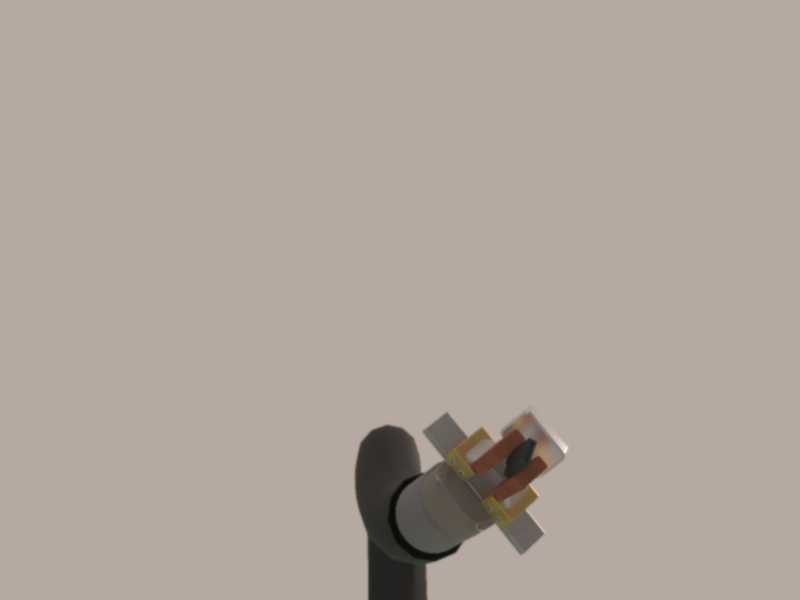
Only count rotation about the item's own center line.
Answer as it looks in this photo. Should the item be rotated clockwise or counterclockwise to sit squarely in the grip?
Clockwise
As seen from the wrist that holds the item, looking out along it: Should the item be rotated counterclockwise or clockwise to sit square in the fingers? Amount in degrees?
26 deg counterclockwise
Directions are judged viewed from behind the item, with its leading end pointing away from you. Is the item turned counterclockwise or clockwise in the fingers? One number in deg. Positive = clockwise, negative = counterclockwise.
26
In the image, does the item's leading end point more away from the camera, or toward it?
Toward
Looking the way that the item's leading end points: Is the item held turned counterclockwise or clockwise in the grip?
Clockwise
